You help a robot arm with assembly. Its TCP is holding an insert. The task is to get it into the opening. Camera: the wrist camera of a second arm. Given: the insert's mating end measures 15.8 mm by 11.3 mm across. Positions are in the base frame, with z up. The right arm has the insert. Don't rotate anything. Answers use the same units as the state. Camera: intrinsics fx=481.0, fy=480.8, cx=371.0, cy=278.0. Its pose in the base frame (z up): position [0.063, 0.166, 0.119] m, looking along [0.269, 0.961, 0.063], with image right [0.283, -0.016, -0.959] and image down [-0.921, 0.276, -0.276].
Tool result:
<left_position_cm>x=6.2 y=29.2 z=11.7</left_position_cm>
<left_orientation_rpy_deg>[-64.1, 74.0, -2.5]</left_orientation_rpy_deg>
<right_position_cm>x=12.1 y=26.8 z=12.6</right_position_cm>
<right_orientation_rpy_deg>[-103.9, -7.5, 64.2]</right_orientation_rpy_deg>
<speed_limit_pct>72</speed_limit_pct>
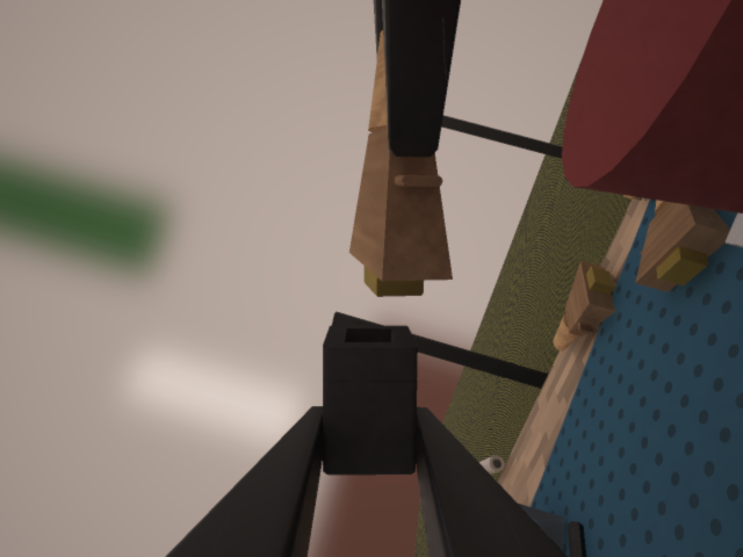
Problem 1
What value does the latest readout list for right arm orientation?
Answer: [-103.9, -7.5, 64.2]
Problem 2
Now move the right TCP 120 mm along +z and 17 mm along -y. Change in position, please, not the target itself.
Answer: x=0.0 y=-1.7 z=12.0
